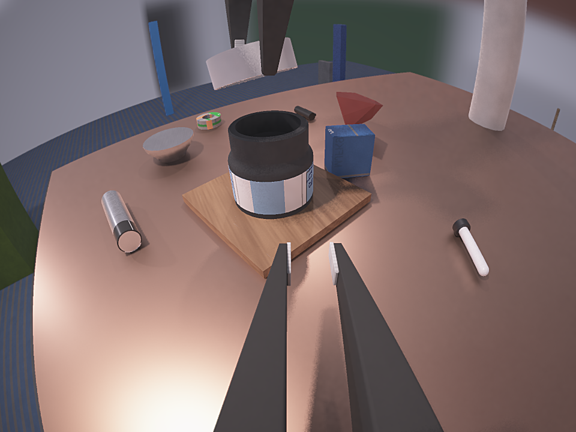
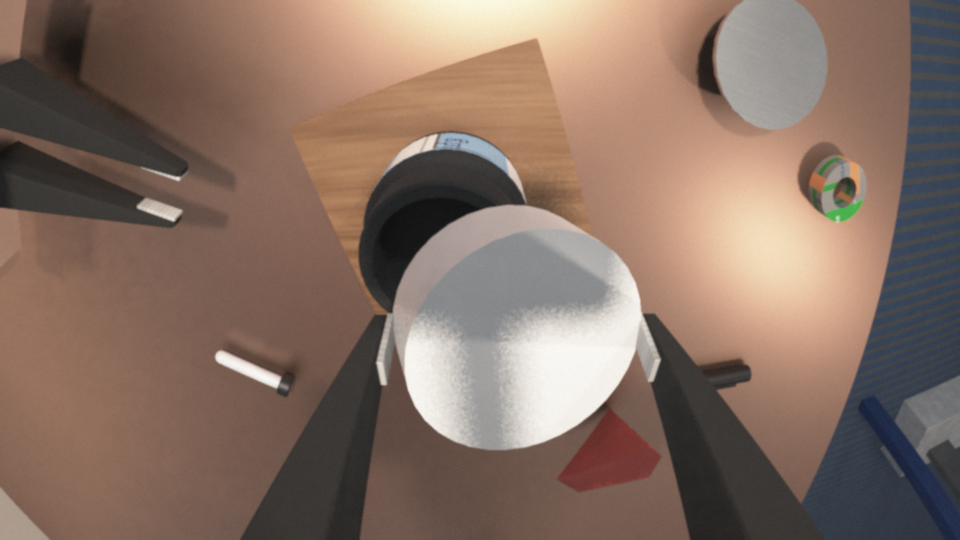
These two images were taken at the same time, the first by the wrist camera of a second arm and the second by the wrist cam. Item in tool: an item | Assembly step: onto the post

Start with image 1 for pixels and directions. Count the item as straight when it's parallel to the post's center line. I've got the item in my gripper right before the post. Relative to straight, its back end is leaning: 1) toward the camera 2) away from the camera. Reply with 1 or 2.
2

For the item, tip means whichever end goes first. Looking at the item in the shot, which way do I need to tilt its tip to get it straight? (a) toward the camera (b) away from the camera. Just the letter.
b

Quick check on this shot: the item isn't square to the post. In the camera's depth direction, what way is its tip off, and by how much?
Toward the camera, 14°

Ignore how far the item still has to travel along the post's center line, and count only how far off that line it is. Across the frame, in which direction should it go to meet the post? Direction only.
right

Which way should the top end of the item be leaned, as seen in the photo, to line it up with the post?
Right

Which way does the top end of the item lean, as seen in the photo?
Left

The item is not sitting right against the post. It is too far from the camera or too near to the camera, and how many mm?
Too far from the camera, by 16.6 mm.
